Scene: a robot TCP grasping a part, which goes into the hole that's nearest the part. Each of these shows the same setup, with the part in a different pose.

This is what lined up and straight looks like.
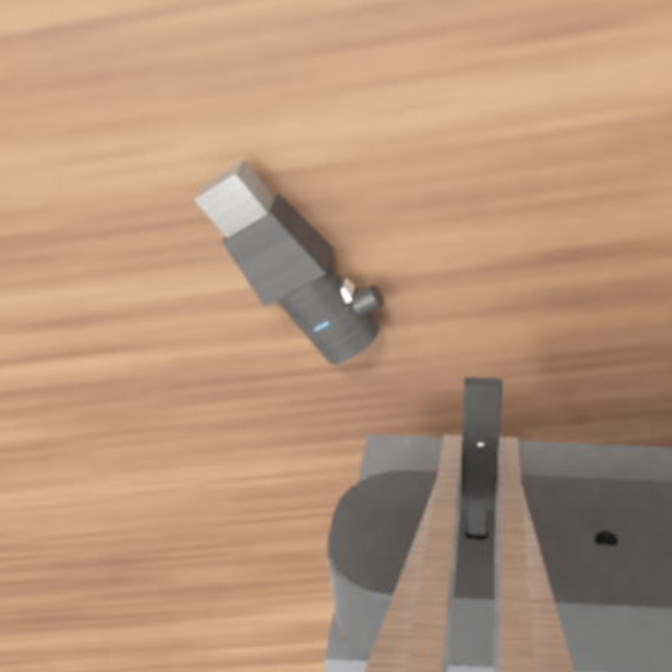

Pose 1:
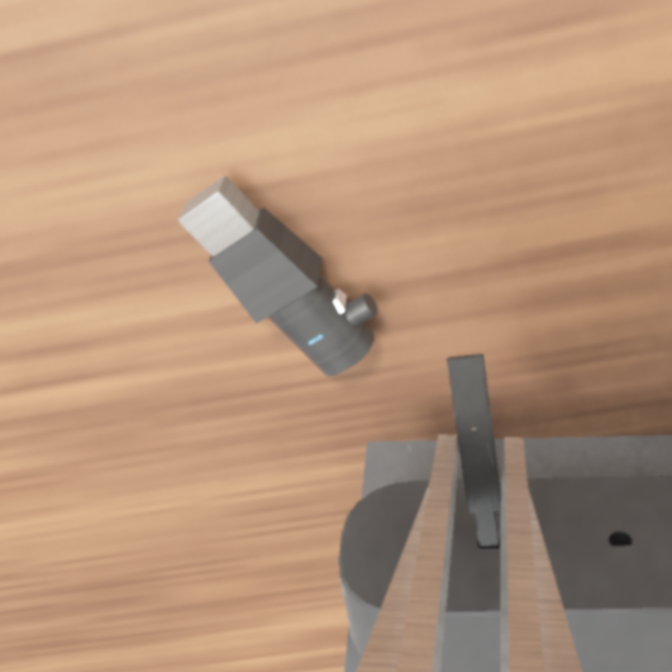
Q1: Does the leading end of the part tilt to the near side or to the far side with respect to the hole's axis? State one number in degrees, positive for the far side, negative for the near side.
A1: -22.0

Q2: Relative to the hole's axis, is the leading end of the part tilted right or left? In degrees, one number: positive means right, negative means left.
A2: 6.8

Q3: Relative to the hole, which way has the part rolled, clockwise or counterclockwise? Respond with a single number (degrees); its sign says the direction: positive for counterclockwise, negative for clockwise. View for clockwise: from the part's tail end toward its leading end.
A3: -3.1

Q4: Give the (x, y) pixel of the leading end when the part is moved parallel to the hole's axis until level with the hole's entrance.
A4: (489, 552)

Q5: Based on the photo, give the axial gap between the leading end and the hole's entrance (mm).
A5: 2.5

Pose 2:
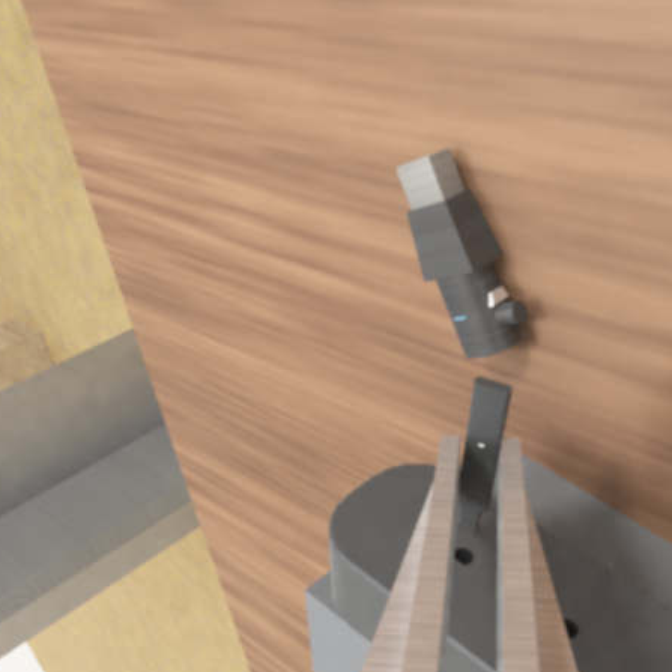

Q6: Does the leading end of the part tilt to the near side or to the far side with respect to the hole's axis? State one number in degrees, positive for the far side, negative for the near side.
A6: 0.5

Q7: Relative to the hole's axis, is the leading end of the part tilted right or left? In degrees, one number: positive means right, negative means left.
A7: -2.9

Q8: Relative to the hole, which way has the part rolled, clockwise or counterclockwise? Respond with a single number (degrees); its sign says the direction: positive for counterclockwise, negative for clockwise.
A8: 21.9

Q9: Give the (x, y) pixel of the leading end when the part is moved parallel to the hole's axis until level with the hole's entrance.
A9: (466, 547)

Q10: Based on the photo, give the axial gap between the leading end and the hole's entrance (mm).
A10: 5.2

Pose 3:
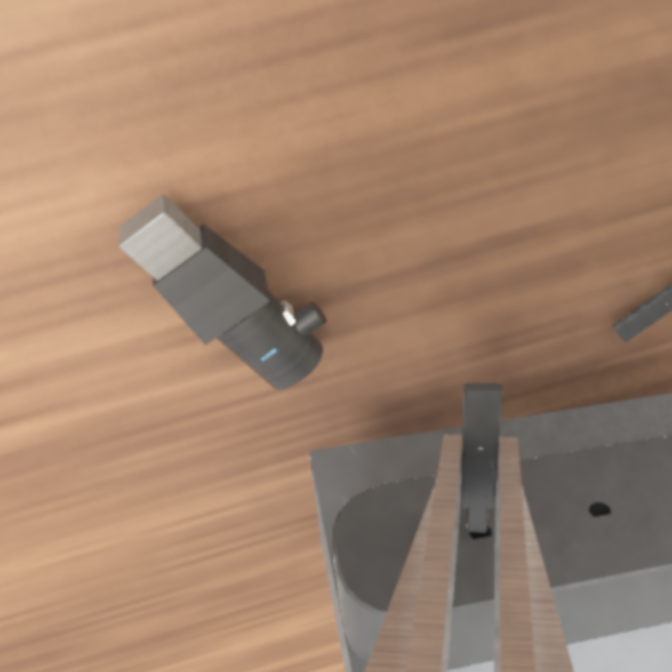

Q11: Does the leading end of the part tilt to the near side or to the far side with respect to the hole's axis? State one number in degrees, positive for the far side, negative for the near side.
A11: 0.3

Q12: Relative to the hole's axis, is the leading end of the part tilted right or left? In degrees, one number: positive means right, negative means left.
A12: 0.7

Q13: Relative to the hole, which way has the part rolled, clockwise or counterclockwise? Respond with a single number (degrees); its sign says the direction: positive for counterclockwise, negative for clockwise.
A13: -15.2

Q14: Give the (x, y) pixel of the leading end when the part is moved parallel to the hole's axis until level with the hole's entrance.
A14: (476, 535)

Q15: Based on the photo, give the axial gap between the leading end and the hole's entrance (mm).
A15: 2.1

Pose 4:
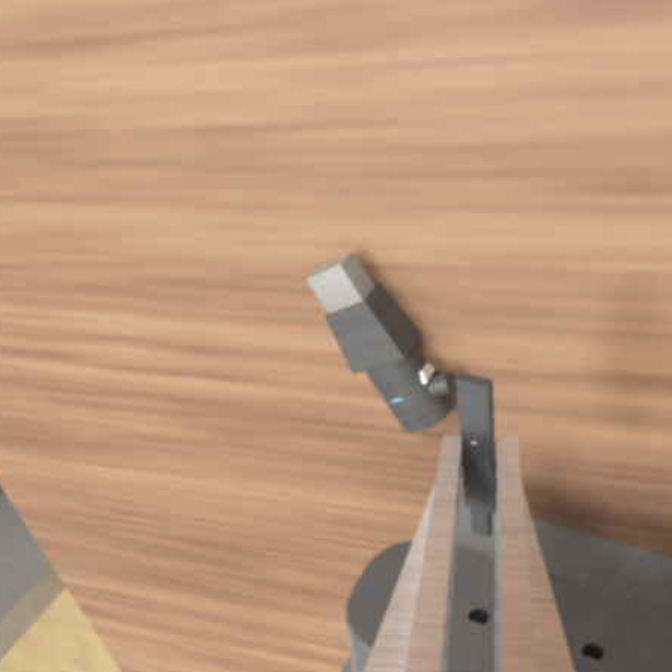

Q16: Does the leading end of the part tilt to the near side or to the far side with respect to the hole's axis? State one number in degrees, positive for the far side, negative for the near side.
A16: -1.4

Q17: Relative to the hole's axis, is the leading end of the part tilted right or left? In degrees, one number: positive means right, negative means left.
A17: 4.2

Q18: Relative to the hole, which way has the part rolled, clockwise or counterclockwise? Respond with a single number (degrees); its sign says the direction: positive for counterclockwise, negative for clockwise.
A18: -3.5

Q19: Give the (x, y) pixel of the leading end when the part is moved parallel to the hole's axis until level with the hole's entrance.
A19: (478, 618)

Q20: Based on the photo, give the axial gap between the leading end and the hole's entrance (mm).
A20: 25.0

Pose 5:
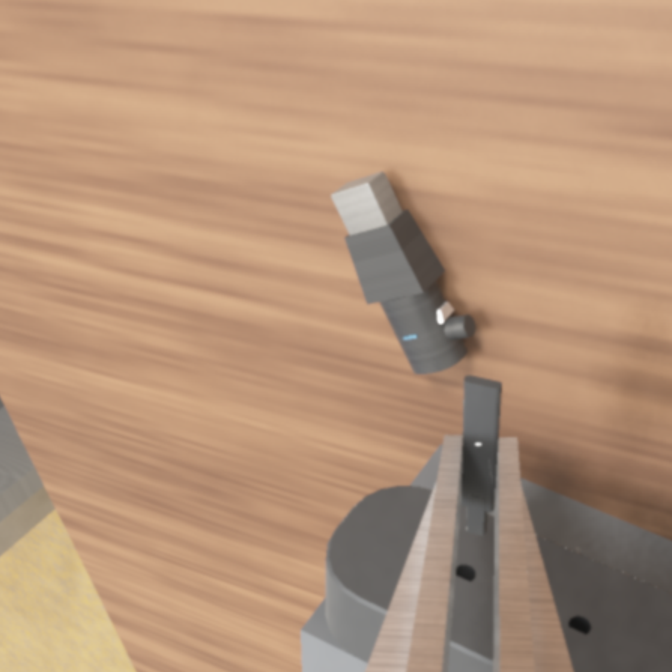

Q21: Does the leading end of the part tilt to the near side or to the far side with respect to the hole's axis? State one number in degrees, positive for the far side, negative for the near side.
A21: -1.2

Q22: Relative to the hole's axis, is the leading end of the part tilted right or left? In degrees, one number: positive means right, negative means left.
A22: 5.5

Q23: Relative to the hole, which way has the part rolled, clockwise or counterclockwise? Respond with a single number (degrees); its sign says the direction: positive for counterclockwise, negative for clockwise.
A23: 6.8

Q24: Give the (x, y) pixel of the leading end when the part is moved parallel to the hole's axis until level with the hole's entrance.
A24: (469, 570)

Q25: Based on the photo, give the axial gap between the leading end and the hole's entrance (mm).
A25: 11.5

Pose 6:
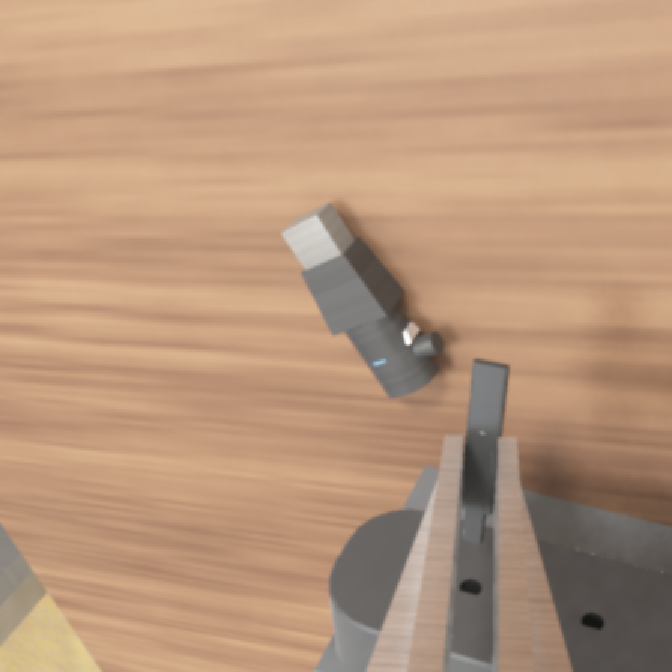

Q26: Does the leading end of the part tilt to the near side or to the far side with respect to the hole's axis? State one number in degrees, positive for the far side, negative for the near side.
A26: -13.2

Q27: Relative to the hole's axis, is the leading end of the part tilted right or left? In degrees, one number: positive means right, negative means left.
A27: -3.1

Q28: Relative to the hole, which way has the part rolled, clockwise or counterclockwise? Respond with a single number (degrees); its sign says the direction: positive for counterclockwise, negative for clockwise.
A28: 0.0

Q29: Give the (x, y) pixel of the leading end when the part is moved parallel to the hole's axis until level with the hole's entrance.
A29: (471, 588)

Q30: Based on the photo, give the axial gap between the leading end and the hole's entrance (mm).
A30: 13.4
